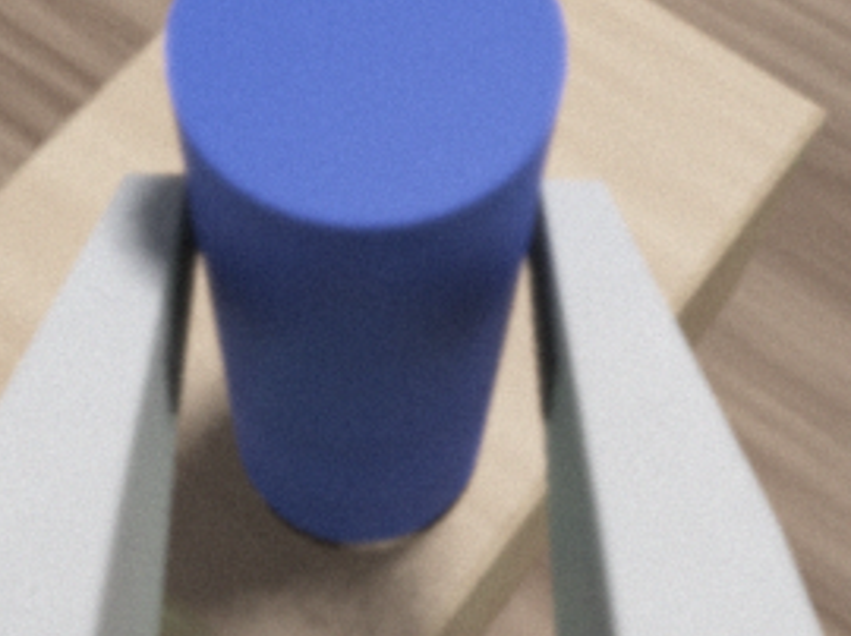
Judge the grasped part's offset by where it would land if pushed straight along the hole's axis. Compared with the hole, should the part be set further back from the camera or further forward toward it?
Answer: Further back
